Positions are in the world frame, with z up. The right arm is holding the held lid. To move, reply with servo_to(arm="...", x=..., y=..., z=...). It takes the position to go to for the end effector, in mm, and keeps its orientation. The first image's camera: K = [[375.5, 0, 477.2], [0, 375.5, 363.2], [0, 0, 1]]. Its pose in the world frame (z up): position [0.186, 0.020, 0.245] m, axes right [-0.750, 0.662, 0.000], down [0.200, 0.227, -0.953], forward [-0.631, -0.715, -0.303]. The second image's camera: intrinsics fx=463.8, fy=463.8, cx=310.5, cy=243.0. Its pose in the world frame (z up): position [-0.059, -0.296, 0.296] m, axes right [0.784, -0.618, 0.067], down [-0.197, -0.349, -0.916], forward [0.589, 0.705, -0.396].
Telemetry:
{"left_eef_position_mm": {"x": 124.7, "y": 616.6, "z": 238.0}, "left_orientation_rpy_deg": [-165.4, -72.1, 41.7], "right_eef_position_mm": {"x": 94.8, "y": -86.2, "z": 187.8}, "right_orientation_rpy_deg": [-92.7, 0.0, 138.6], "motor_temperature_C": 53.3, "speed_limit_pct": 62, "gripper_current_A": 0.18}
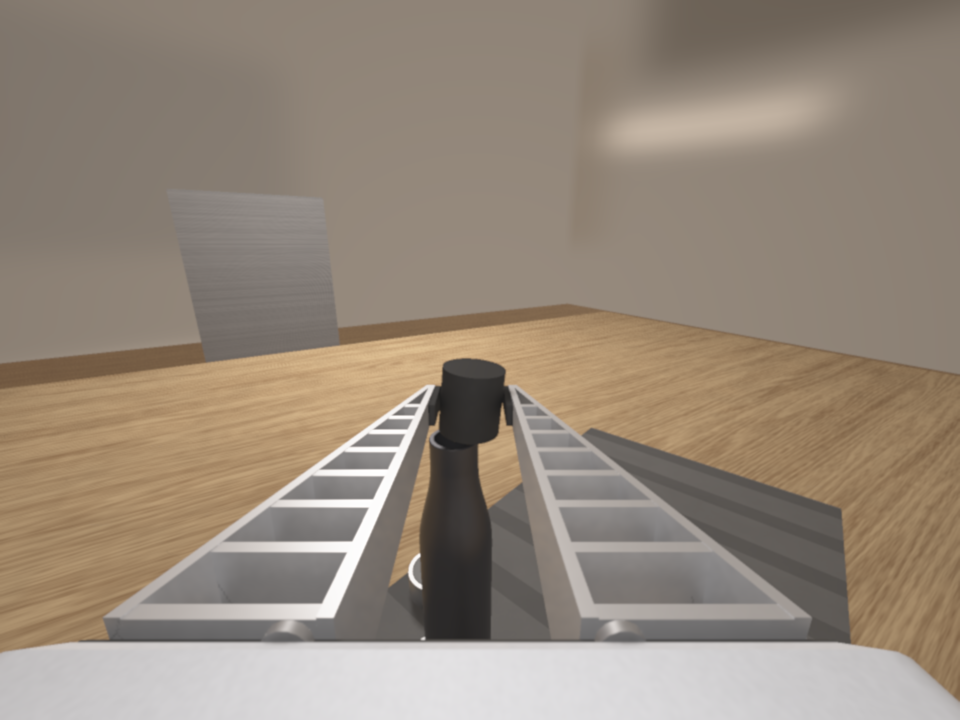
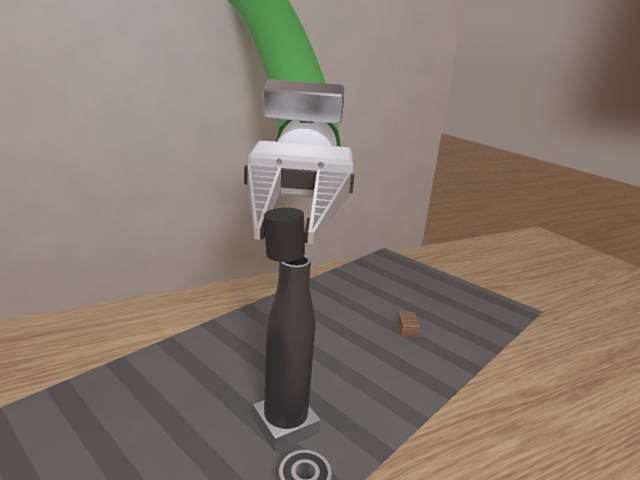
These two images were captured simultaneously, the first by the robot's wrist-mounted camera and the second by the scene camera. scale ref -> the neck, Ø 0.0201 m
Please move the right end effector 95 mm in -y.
servo_to(arm="right", x=94.8, y=-181.2, z=187.8)
